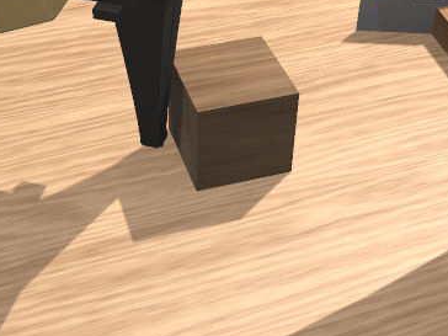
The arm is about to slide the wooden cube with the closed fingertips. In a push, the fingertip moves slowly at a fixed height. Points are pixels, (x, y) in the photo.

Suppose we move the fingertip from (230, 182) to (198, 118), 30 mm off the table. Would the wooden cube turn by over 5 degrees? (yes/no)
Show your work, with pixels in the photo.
In the photo, it goes mostly up.
The center of mass is at (229, 111).
The push's line passes left of the center of mass.
Pushing up, left of the center of mass, turns it clockwise.
Answer: yes
